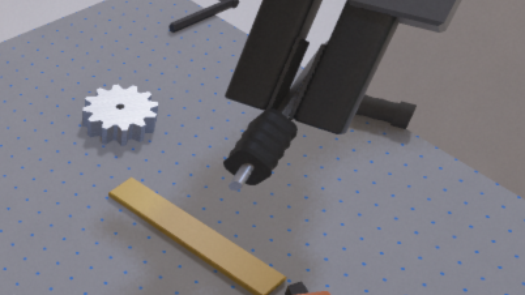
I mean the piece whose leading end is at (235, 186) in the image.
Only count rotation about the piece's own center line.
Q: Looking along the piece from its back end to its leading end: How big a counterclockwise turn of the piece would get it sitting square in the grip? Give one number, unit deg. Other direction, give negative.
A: -28.3
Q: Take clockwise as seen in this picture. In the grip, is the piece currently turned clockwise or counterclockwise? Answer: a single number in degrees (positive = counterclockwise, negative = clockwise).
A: -28.3
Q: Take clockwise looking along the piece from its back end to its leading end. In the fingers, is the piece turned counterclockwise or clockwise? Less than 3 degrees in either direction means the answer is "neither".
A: Counterclockwise
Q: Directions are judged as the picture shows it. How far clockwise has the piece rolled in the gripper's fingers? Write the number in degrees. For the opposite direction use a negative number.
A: 28.3
